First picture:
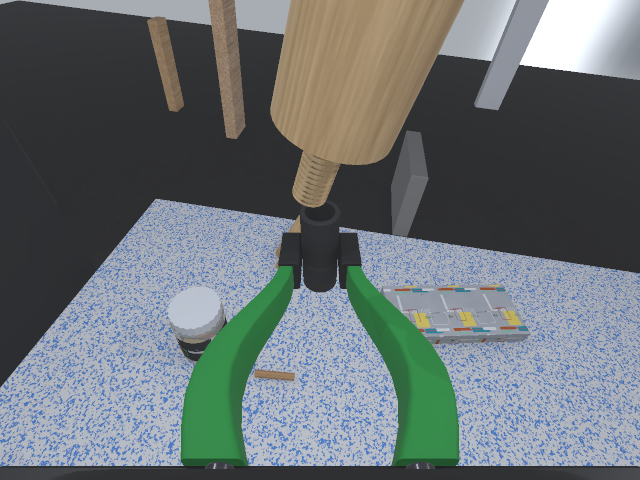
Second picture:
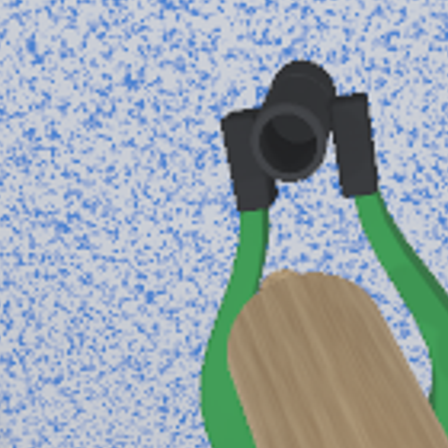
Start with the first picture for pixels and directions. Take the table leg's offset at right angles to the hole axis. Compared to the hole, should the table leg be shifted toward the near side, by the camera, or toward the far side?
Toward the far side, 20.8 mm.

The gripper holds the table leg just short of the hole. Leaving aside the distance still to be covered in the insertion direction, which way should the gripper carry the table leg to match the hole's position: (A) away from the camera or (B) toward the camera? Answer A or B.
A

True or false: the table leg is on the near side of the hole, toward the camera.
True

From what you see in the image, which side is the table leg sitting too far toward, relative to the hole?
The left

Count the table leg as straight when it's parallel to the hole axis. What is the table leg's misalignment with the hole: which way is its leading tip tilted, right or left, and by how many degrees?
Left, 15 degrees

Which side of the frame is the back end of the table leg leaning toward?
Right

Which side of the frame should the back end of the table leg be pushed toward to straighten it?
Left

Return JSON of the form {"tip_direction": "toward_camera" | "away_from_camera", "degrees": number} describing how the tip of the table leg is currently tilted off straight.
{"tip_direction": "away_from_camera", "degrees": 6}
